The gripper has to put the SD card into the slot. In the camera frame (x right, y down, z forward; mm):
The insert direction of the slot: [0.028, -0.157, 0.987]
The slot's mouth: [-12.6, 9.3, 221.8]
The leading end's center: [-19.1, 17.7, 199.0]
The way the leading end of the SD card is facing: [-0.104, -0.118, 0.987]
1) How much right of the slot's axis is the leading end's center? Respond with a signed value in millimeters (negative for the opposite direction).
-5.9
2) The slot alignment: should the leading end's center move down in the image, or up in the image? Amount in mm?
4.7 mm up
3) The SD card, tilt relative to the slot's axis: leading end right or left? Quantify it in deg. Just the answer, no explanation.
8° left
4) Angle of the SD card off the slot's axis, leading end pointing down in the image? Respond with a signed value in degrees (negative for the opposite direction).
2
